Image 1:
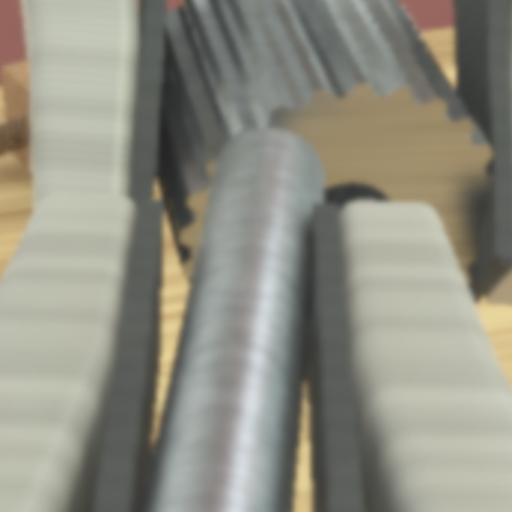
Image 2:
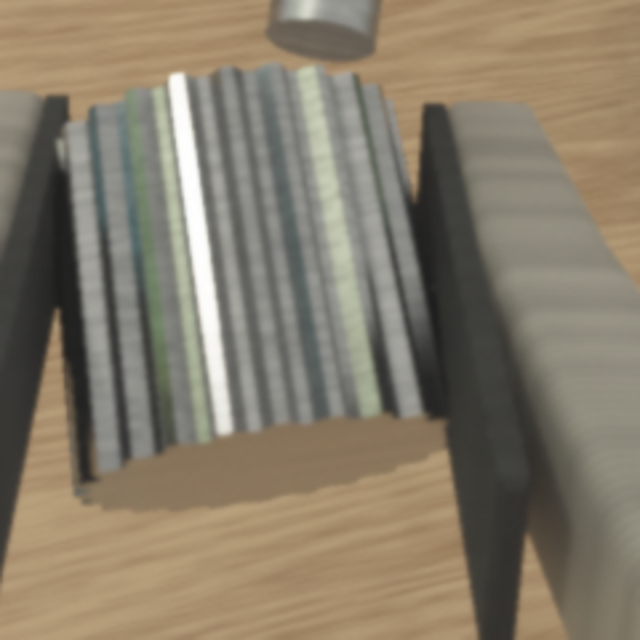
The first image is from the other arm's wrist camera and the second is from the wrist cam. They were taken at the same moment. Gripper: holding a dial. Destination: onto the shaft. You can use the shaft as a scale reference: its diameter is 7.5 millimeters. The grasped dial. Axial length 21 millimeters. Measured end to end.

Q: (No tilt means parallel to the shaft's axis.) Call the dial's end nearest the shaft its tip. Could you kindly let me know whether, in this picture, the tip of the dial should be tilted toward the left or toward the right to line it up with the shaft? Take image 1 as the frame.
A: The tip should be tilted toward the left.
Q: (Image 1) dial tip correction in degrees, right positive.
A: -18
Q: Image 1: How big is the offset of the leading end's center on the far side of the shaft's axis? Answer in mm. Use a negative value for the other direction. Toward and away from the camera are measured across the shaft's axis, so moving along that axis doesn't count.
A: 6.6
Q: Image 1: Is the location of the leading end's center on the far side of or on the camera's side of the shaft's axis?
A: Far side
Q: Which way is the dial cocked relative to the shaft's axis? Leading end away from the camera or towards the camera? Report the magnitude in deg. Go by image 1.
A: 5° away
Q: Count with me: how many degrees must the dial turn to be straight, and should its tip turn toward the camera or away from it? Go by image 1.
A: 5 degrees, toward the camera.
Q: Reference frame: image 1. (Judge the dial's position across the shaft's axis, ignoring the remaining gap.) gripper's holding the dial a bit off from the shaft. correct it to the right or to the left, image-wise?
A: to the left
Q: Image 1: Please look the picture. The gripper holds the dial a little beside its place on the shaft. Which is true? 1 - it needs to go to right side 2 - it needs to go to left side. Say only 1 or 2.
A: 2
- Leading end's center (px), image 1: (343, 226)
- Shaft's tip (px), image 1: (269, 177)
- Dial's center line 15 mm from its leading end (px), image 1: (294, 115)
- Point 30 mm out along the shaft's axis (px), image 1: (296, 5)
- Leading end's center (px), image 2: (221, 140)
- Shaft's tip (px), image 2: (320, 40)
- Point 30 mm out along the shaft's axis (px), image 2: (249, 526)
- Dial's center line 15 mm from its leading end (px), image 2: (255, 360)
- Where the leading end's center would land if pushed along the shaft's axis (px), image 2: (235, 61)
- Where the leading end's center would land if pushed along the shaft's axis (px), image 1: (340, 270)
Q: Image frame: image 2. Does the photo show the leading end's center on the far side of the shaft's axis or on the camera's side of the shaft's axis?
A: Far side
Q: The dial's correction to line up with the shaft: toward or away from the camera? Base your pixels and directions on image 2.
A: Toward
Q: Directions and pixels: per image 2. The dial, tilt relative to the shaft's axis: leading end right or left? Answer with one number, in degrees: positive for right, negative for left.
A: -18
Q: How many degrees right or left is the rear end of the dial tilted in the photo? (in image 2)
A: 18° right.
